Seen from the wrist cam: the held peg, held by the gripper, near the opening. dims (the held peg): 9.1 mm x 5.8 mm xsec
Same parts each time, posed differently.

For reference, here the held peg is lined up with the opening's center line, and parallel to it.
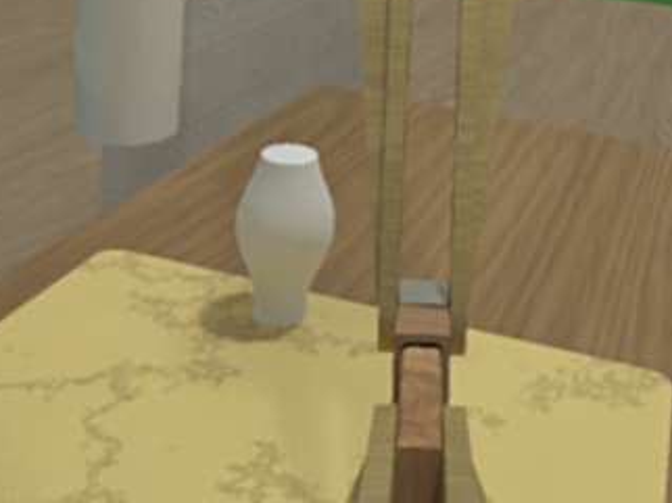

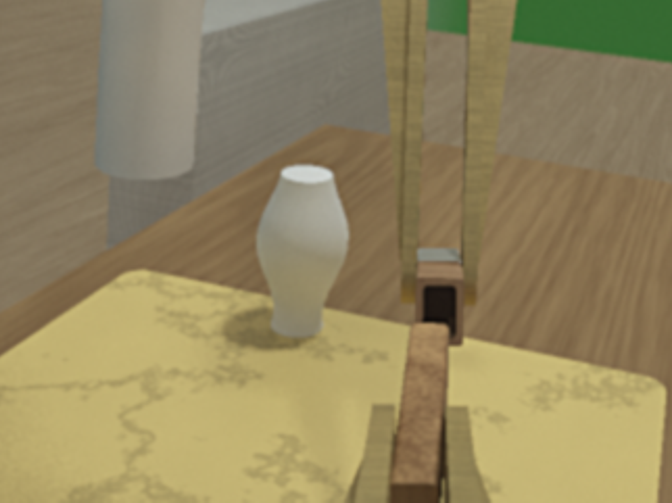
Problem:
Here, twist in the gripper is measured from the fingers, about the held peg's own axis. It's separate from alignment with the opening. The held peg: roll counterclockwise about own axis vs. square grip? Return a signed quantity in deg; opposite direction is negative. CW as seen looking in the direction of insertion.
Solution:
+2.1
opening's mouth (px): (439, 311)
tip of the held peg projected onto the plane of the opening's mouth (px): (429, 303)

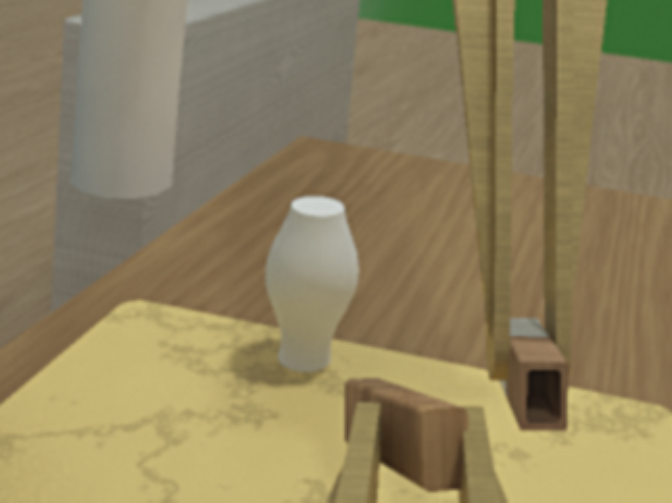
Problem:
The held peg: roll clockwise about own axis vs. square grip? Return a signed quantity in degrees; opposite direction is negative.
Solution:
-2.6
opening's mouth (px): (543, 396)
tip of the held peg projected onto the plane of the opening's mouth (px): (363, 355)

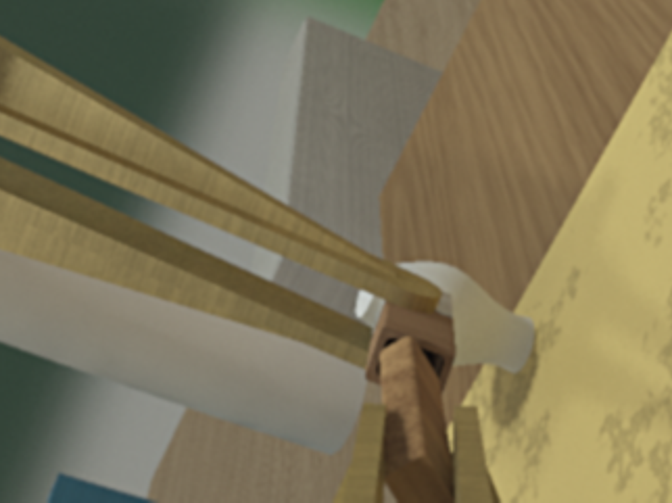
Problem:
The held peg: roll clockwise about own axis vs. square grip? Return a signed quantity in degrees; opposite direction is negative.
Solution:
-31.6
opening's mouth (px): (410, 365)
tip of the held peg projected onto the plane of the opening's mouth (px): (409, 364)

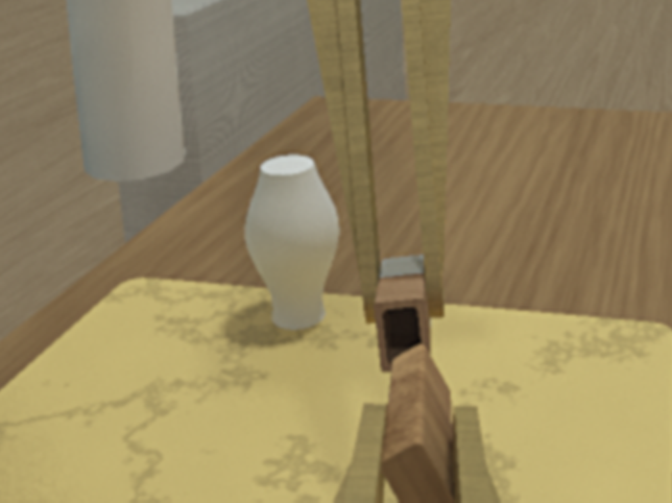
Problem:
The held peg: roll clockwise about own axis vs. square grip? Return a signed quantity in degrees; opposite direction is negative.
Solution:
-30.9
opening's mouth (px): (402, 335)
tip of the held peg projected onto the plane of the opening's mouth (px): (422, 333)

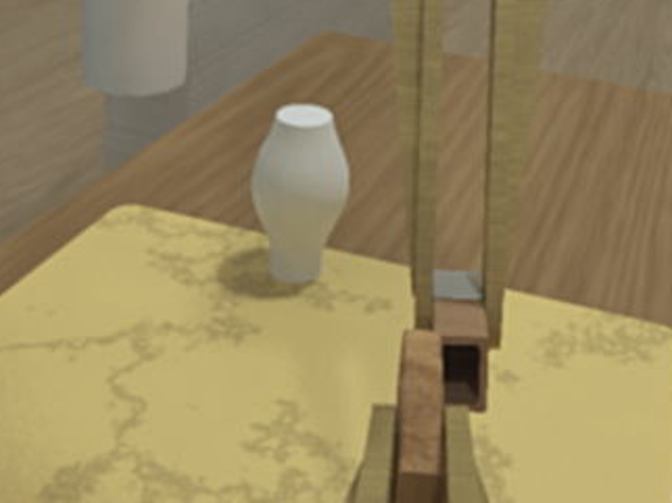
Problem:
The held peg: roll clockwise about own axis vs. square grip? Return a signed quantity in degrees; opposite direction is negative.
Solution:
+5.1
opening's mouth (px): (459, 374)
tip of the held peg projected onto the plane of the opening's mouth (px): (419, 347)

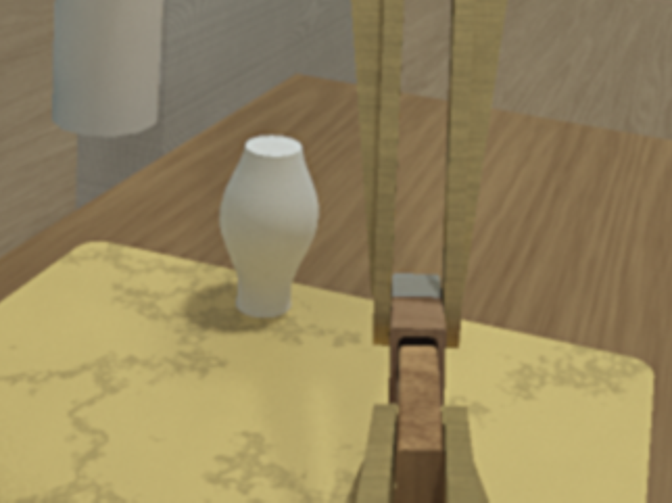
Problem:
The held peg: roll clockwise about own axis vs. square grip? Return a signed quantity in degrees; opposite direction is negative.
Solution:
0.0
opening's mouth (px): (417, 367)
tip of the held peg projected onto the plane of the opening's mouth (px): (417, 367)

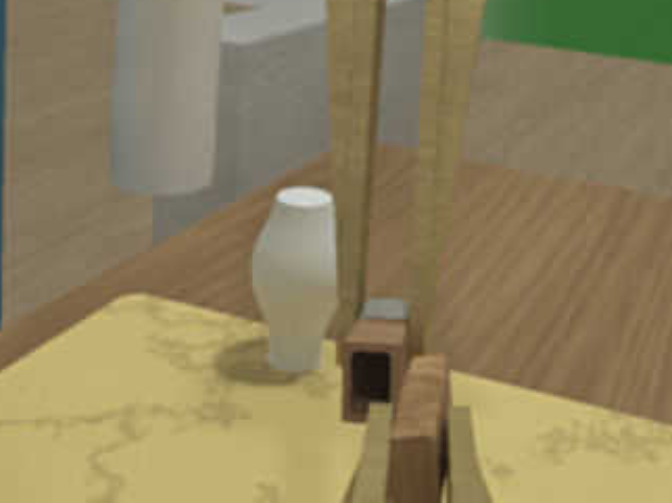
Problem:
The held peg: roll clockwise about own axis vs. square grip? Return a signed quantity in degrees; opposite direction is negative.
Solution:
-6.9
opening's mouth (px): (370, 383)
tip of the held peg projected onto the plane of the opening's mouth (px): (432, 383)
